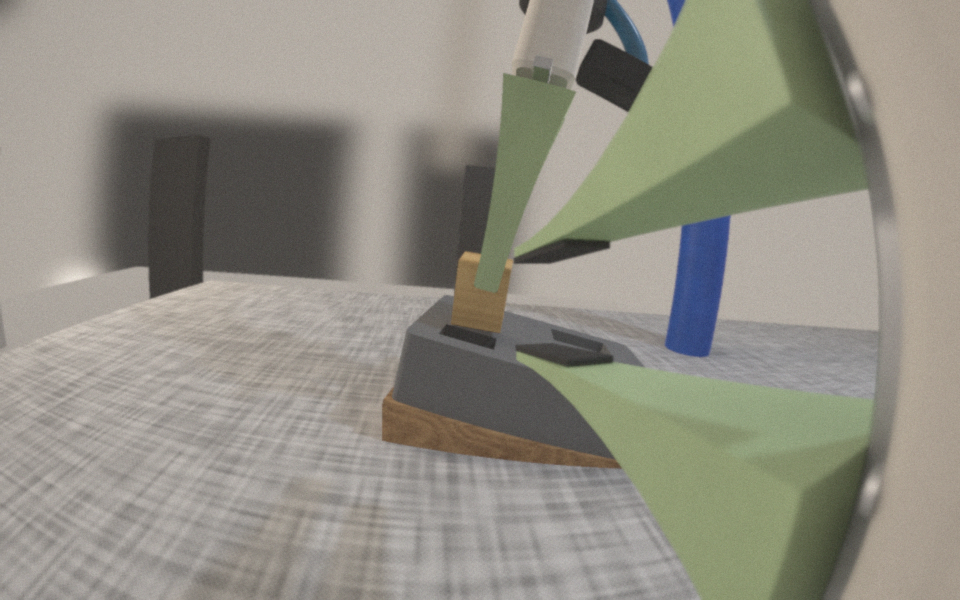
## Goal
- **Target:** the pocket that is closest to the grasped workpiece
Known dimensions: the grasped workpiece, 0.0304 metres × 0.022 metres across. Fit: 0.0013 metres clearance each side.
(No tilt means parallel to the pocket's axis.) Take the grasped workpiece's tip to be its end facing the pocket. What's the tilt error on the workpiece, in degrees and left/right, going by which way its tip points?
6° right
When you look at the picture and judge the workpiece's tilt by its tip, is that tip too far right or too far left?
The tip is too far right.
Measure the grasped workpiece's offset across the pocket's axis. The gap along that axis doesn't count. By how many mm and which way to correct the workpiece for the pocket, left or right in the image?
3 mm left
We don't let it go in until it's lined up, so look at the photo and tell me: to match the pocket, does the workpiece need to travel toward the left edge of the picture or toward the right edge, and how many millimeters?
Toward the left edge, 3 mm
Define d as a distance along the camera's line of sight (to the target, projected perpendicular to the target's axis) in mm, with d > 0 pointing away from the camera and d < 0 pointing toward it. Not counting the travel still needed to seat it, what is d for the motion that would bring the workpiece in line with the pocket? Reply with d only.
-15
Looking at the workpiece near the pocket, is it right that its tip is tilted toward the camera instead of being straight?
No
